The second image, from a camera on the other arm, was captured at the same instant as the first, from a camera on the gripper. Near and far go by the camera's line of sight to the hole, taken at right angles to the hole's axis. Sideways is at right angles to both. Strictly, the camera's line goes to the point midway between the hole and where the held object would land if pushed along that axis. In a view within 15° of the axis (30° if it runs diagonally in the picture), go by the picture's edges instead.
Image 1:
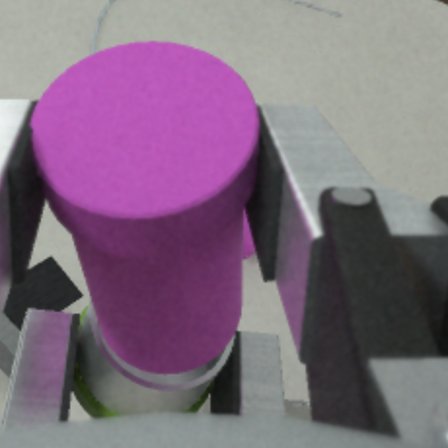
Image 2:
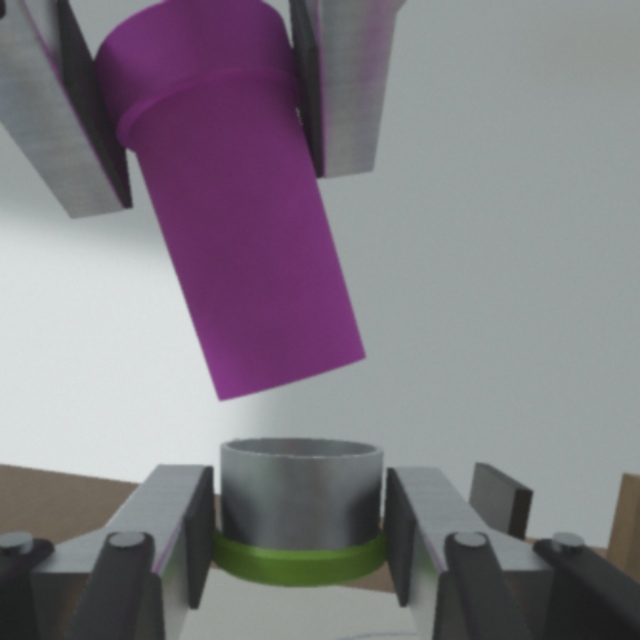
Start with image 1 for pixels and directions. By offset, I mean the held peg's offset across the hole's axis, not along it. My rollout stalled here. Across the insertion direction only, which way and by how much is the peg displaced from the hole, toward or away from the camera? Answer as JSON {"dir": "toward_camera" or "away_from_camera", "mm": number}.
{"dir": "toward_camera", "mm": 4.6}
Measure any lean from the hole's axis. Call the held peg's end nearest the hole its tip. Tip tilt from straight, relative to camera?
10° away from the camera.
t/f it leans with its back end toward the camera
true
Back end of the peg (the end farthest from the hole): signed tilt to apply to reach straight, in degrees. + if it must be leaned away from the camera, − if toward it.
10°
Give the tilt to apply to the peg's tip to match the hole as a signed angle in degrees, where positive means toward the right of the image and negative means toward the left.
-16°
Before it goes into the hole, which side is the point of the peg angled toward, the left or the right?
It's angled toward the right.
